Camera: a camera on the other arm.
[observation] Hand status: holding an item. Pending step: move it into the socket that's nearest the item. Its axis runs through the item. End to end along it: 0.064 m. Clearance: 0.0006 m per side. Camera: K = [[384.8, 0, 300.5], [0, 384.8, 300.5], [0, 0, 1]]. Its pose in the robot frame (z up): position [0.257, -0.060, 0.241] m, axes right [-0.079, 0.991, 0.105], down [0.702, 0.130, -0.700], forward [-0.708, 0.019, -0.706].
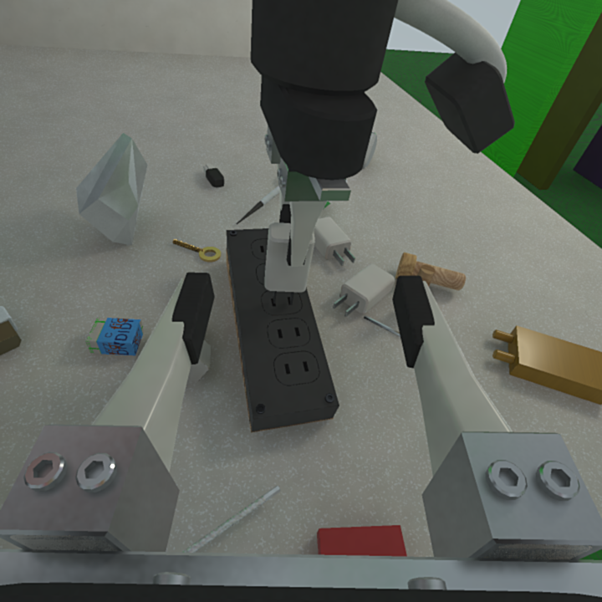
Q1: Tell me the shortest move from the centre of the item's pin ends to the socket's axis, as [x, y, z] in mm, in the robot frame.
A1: [-1.7, -0.6, 0.2]
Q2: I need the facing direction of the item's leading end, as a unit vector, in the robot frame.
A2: [-0.01, -0.02, -1.00]
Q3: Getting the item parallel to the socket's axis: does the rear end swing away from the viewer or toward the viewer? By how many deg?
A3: toward, 7°
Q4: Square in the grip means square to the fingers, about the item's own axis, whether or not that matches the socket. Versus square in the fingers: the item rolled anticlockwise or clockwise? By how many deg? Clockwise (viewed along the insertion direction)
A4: clockwise, 10°
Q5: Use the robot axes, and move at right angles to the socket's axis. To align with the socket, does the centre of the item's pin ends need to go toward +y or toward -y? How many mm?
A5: -y, 0.6 mm
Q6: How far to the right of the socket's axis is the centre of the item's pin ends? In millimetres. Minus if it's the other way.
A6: 0.6
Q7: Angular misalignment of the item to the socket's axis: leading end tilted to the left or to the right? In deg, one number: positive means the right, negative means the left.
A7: 1
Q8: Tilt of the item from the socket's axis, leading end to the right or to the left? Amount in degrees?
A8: right, 1°
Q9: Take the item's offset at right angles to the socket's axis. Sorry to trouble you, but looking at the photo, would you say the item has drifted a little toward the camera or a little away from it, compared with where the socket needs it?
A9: toward
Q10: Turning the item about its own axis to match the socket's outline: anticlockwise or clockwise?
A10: anticlockwise
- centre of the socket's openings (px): (281, 301)
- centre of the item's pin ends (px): (282, 301)
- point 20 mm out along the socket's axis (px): (284, 284)
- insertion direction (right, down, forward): [-0.13, 0.60, 0.79]
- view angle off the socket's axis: 38°
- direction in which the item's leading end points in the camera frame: [-0.13, 0.69, 0.71]
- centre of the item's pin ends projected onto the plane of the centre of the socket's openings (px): (282, 303)
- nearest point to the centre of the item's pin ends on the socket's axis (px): (282, 299)
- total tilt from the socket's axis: 7°
